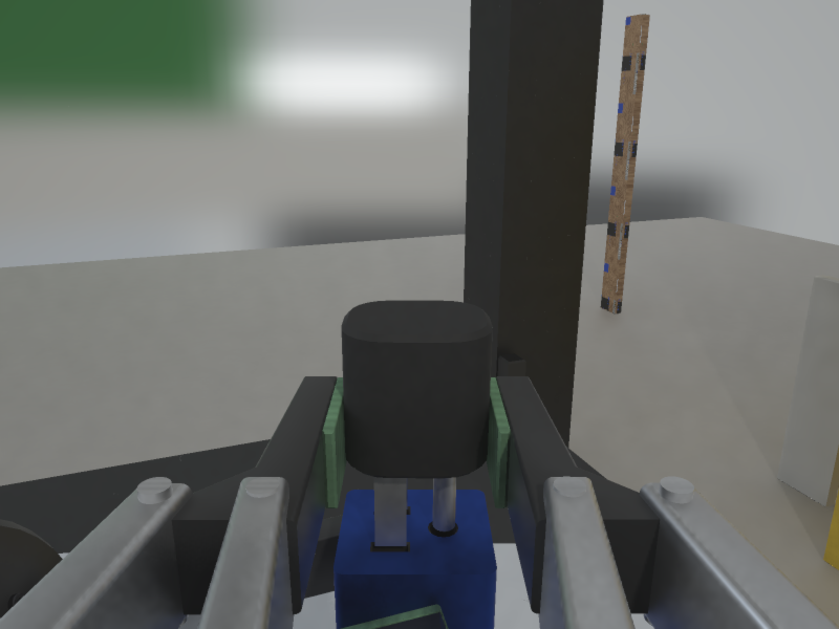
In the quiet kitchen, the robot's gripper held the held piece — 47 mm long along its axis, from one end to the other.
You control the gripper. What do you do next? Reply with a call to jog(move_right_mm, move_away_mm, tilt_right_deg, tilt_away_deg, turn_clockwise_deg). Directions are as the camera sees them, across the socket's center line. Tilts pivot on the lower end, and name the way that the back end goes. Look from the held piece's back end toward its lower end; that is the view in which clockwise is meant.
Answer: jog(-0.2, 0.2, 0, 0, 0)
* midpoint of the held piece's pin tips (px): (416, 526)
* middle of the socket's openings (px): (415, 527)
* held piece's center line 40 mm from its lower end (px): (416, 349)
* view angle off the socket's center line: 54.7°
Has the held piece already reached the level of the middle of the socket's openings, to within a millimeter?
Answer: yes
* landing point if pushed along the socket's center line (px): (416, 528)
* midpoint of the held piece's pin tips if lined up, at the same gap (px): (415, 525)
